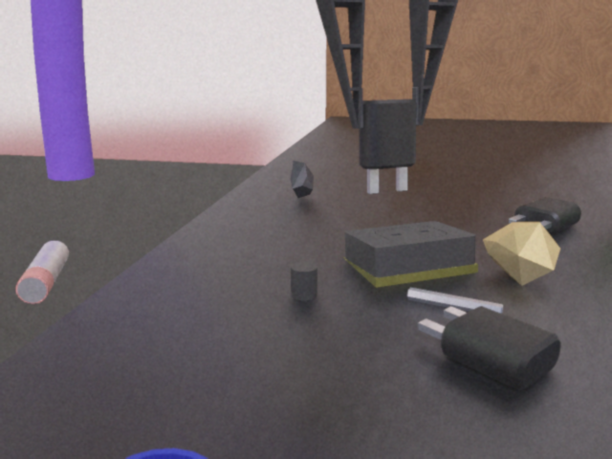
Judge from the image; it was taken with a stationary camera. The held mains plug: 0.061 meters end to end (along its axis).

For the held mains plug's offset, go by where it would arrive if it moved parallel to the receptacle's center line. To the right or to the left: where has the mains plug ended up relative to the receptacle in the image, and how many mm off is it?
To the left, 15.6 mm
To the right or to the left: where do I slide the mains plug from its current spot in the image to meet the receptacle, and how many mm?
To the right, 15.6 mm
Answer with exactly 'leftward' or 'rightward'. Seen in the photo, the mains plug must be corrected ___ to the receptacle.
rightward
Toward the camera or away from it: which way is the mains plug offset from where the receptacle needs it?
Toward
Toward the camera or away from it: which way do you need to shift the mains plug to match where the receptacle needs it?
Away
